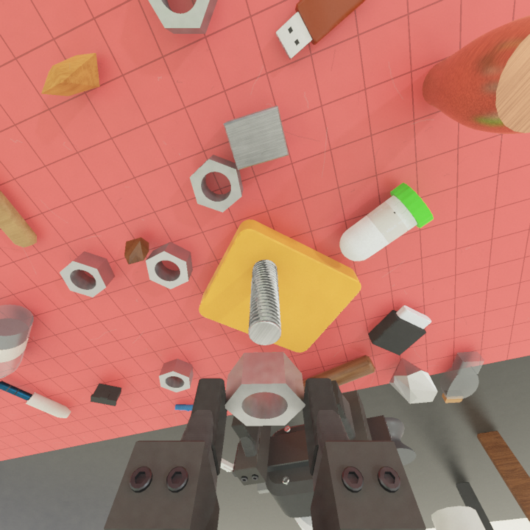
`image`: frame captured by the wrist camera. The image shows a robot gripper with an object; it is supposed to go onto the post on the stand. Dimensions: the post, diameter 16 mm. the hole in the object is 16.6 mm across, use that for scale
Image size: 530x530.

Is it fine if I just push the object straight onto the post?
Yes. It's lined up and straight, so guide it straight on.
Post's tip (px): (264, 334)
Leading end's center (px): (264, 373)
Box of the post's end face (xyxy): [249, 322, 280, 345]
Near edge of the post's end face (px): (264, 322)
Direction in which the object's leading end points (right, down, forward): [0.00, -0.52, 0.85]
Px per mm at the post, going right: 2.1
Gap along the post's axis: 21 mm
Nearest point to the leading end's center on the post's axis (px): (264, 373)
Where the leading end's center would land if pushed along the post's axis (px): (264, 334)
